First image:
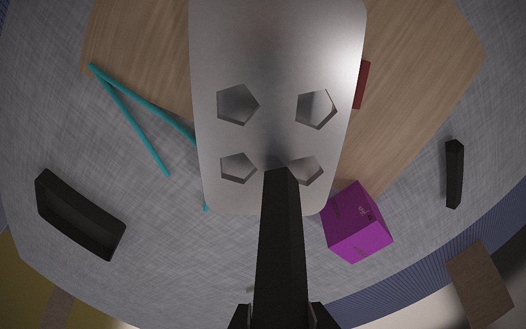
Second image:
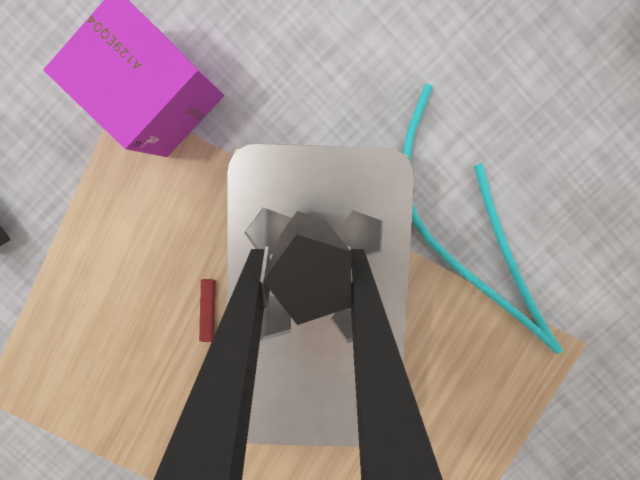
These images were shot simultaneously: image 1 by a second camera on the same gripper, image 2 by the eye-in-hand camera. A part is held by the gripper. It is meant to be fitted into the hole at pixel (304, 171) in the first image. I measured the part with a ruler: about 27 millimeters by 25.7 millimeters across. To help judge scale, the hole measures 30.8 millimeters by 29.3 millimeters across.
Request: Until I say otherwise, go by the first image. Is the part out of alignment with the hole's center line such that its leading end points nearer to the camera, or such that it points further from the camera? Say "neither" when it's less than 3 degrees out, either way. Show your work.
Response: If it were straight, the part would be seen about 39° from end-on
It's seen about 39° from end-on
Its rear end leans 39 - 39 = 0°
=> neither
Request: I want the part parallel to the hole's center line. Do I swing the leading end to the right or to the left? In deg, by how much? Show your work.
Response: Leading end at (279, 181)
50 mm back along its center line: (279, 234)
If it were straight, that would be at (284, 234)
The difference has a component of 4.8 px to the left
At about 1.72 px/mm, that's 4.8 / 1.72 = 2.8 mm
Its rear end leans asin(2.8 / 50) = 3° that way, so its leading end points to the right
=> 3 degrees left
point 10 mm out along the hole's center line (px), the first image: (306, 179)
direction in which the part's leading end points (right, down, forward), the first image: [0.06, -0.58, 0.81]
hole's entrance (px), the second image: (271, 233)
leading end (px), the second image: (305, 234)
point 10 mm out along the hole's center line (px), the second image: (268, 235)
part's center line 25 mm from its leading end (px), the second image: (305, 239)
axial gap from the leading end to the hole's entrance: 11.5 mm
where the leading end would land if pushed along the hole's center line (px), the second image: (305, 232)
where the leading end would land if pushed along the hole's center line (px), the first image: (278, 171)
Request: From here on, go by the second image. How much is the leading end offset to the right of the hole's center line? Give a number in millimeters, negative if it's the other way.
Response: 20.8
